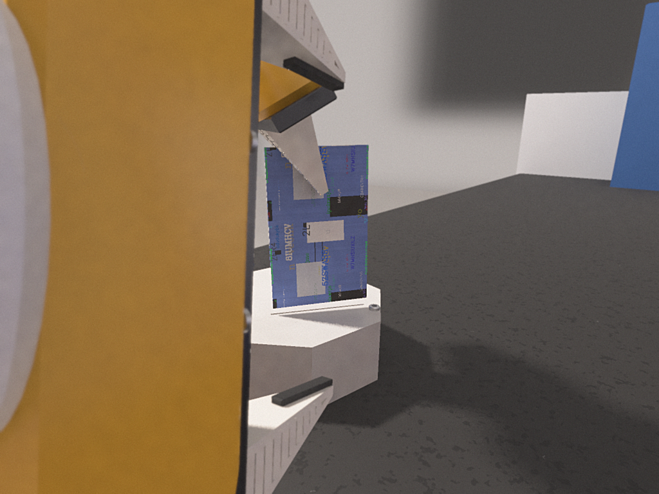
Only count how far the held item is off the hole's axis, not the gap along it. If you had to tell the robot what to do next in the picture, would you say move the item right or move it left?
I'd say move it left.
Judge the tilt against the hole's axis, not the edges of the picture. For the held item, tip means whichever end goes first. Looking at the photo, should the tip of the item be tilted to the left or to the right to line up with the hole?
To the left.
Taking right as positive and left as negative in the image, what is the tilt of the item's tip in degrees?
2°
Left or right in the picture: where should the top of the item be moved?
Right
